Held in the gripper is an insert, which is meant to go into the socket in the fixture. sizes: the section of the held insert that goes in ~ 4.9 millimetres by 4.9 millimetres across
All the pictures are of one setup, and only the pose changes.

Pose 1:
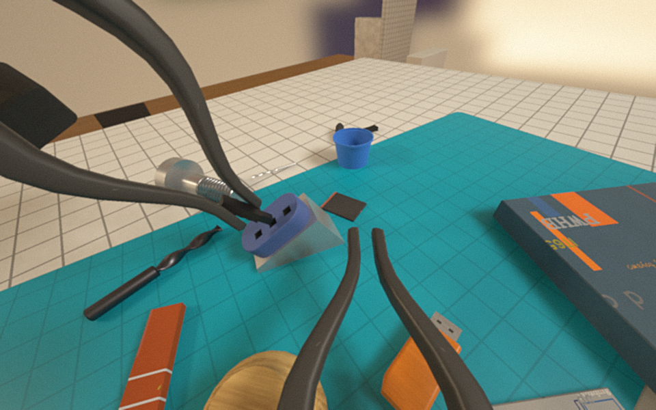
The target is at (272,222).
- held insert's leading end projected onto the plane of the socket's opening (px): (275,222)
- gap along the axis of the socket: 0.0042 m

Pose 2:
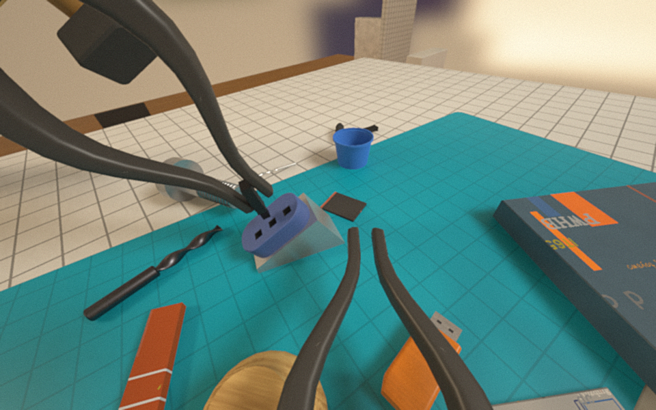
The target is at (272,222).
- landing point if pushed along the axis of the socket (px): (271,218)
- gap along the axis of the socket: 0.0044 m

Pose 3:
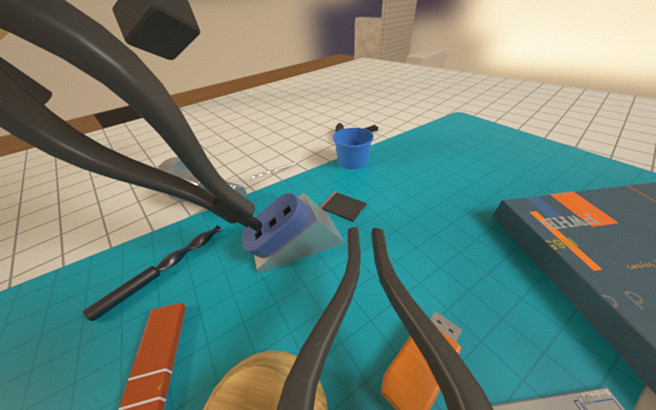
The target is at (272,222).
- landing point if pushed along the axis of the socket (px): (264,229)
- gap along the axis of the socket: 0.0040 m

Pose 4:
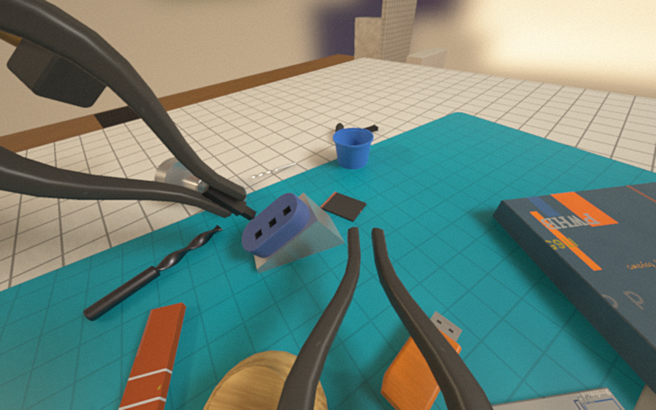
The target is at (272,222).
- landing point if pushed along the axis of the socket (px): (266,224)
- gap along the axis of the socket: 0.0118 m

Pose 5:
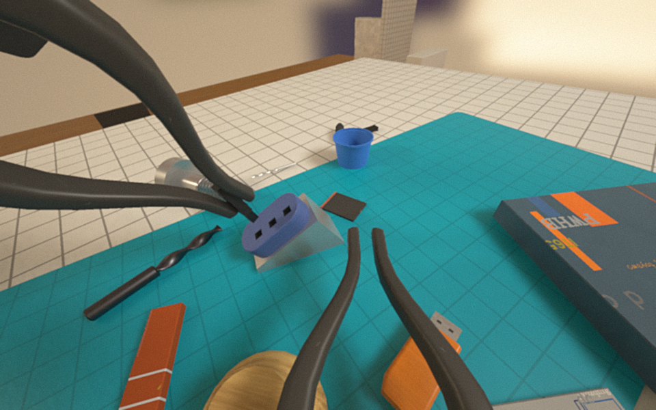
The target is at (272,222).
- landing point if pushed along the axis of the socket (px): (267,227)
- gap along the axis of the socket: 0.0117 m

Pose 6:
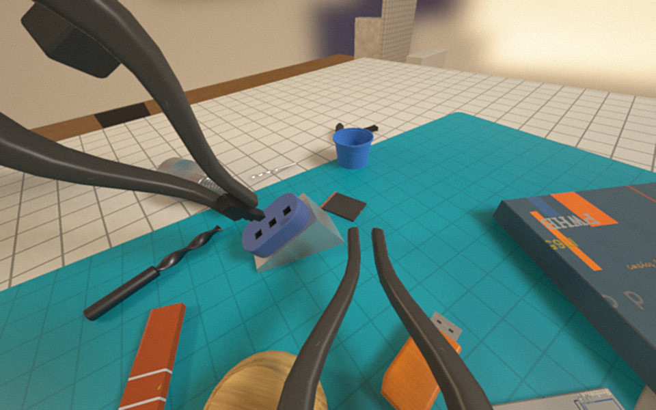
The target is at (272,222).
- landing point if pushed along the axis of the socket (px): (275,225)
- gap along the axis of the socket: 0.0119 m

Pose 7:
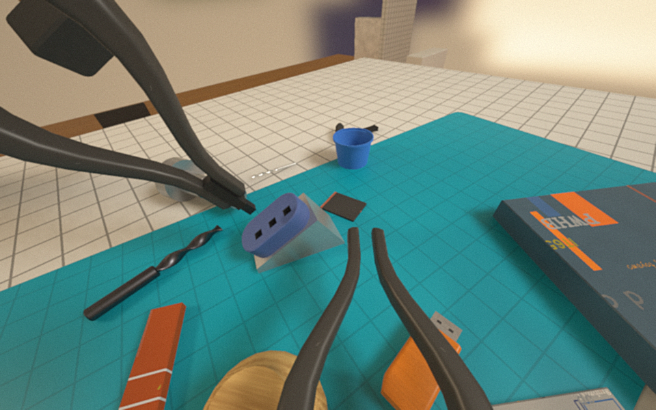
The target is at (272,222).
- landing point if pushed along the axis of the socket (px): (272,222)
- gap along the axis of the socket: 0.0168 m

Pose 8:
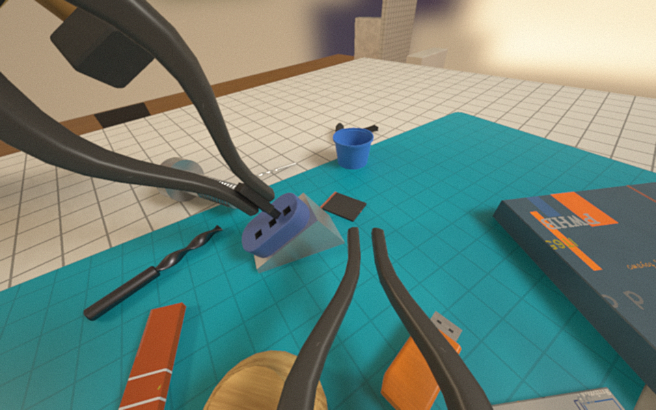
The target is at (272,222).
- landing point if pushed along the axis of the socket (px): (279,217)
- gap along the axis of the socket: 0.0021 m
